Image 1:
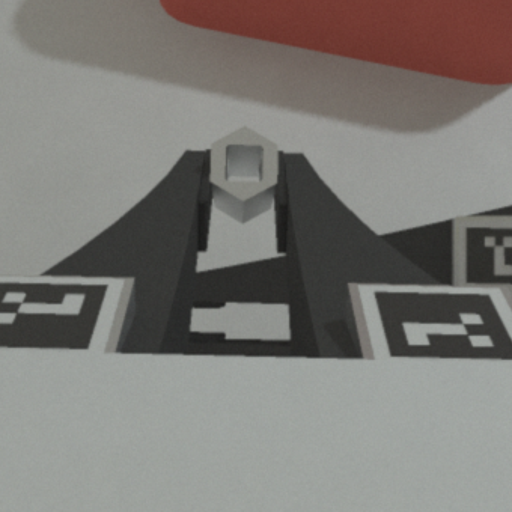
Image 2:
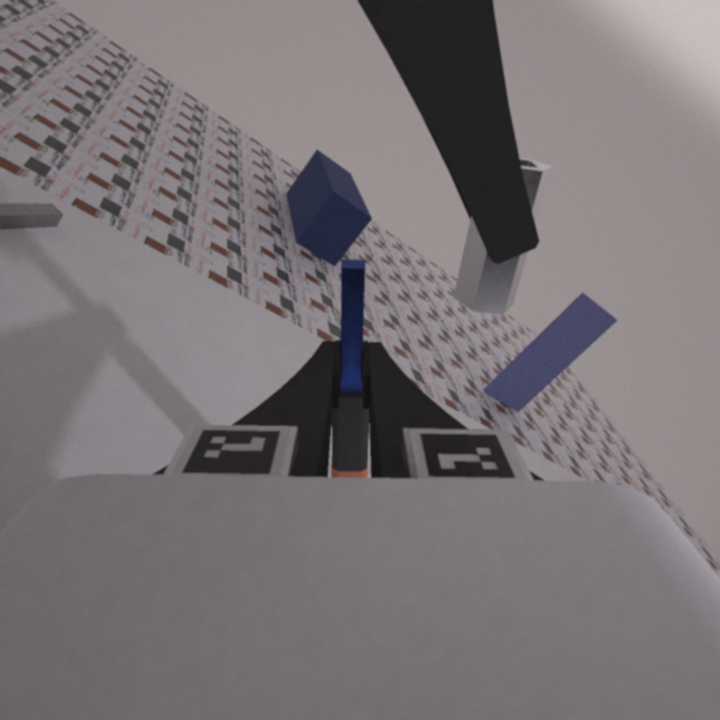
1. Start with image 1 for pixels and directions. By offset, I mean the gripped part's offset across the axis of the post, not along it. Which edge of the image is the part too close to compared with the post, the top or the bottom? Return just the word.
top

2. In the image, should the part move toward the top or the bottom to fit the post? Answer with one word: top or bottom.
bottom

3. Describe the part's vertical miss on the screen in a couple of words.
Too far up

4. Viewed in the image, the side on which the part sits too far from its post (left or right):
Right

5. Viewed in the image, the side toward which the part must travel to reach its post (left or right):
Left

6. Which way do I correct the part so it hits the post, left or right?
left

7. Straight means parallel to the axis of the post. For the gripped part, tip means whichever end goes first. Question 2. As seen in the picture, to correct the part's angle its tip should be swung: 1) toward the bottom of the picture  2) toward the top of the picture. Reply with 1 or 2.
2
